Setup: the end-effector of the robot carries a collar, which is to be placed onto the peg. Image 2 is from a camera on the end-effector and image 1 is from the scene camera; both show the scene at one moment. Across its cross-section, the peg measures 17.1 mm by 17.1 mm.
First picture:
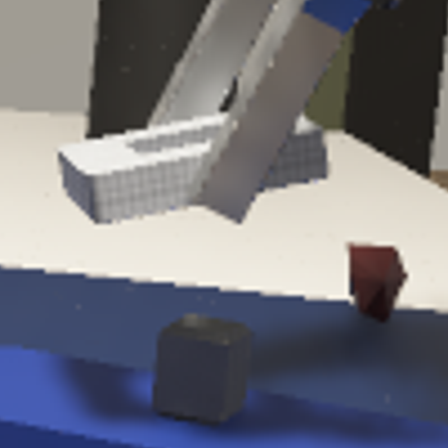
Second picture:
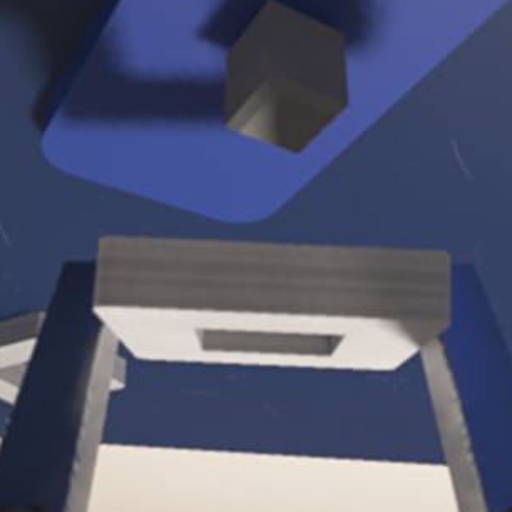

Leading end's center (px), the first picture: [192, 185]
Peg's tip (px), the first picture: [206, 323]
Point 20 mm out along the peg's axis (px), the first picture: [215, 237]
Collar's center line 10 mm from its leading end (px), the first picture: [185, 141]
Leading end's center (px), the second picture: [270, 283]
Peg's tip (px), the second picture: [286, 124]
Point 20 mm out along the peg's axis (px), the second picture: [289, 213]
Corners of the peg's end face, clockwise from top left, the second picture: [275, 92], [334, 116], [296, 153], [239, 132]
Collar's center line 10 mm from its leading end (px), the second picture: [268, 338]
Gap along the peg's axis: 30.9 mm
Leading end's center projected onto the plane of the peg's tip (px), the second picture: [268, 143]
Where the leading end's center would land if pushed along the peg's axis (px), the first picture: [179, 318]
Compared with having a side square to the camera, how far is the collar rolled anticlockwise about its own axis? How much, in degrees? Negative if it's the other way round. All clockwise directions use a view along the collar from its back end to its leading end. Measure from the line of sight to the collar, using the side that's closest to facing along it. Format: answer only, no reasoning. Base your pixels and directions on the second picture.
-1
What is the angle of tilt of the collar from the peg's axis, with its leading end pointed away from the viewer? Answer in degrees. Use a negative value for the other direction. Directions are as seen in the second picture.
-15
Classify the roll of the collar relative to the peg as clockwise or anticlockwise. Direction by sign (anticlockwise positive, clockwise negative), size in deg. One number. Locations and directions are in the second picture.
30
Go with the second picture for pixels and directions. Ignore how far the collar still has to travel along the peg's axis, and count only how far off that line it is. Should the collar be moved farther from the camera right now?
No
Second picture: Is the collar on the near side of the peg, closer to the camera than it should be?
No
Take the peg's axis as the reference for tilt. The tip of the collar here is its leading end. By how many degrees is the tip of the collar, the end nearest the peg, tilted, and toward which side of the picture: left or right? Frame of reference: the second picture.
4° to the right
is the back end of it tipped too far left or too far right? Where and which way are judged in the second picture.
left
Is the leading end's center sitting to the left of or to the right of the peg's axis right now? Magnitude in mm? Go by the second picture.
3.6 mm left
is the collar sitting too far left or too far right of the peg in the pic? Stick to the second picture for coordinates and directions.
too far left
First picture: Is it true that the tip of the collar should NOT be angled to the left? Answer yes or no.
no
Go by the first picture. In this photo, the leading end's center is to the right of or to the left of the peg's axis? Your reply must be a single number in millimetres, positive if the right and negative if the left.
-6.4
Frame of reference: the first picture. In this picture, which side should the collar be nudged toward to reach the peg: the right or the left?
It should be nudged toward the right.
